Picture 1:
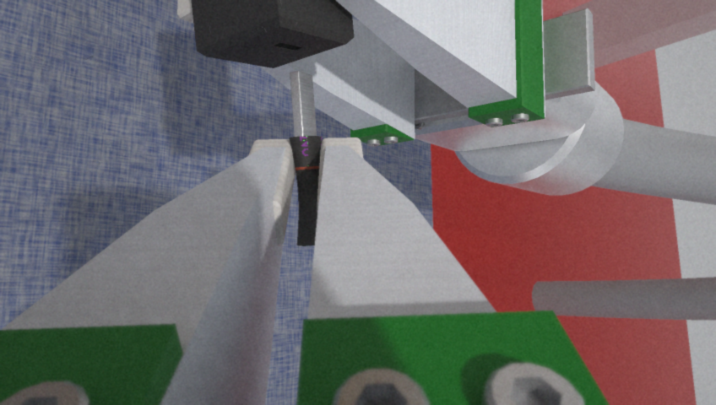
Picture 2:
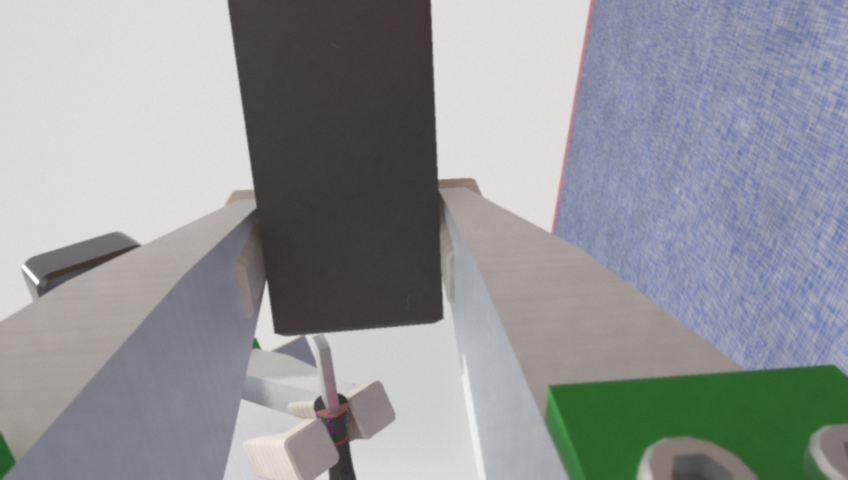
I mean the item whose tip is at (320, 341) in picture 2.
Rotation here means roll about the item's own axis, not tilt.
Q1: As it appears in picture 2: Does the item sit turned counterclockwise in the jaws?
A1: no

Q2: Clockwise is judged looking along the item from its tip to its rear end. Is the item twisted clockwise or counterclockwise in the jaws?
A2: clockwise

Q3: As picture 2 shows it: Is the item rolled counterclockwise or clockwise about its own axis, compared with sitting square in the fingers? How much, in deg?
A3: 24° clockwise

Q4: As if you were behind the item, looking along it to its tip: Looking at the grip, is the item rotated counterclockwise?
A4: yes
